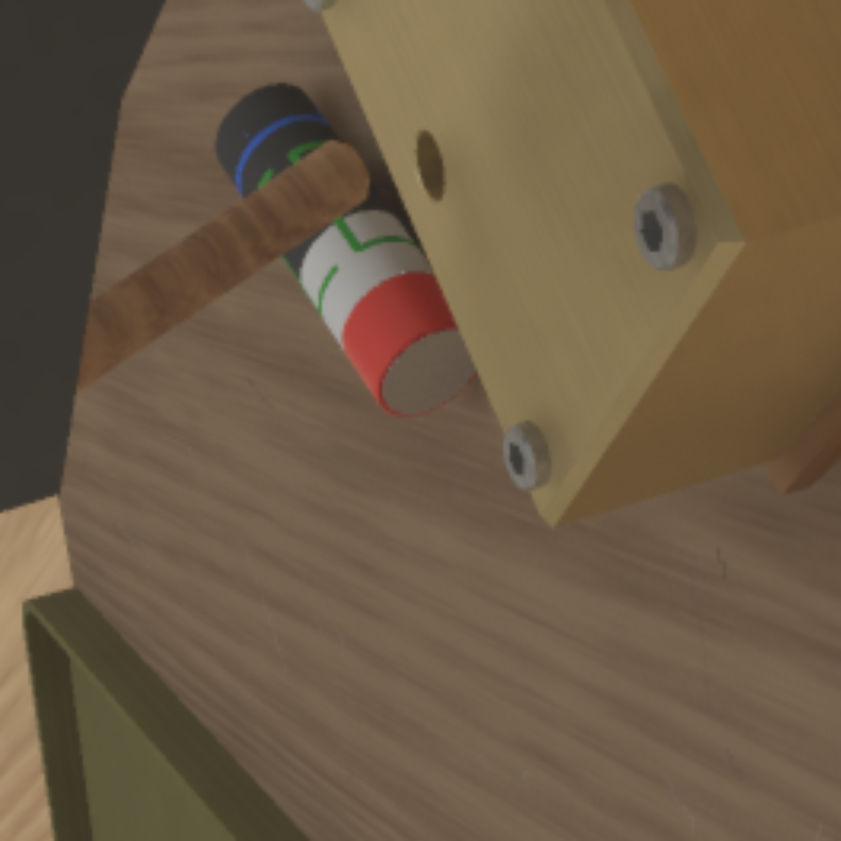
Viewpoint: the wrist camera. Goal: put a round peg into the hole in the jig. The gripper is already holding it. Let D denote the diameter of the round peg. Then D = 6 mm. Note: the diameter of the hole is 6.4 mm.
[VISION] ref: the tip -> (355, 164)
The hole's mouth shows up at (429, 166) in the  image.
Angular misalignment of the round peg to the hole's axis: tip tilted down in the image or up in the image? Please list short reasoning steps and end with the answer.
Tip at (355, 164)
20 mm back along its center line: (171, 288)
If it were straight, that would be at (145, 223)
The difference has a component of 69.8 px down in the image
At about 11.64 px/mm, that's 69.8 / 11.64 = 6.0 mm
Its rear end leans asin(6.0 / 20) = 17° that way, so its tip points up in the image
Answer: up
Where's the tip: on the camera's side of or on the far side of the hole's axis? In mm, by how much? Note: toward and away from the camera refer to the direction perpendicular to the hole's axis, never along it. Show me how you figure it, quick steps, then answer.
Tip at (355, 164), hole at (429, 166)
Gap along the axis ≈ 9.1 mm
Pushed straight in, it lands at (448, 139)
Its miss has a component of 25.0 px towards the camera
Scale that way ≈ 4.33 px/mm
Offset = 25.0 / 4.33 = 5.8 mm
Answer: 5.8 mm to the camera's side
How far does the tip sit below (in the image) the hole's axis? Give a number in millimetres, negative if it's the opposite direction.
-1.9
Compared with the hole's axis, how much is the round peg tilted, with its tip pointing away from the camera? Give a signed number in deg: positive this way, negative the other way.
-1
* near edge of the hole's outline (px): (442, 163)
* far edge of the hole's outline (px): (416, 169)
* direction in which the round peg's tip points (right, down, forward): [0.83, -0.56, 0.04]
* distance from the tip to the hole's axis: 6.1 mm
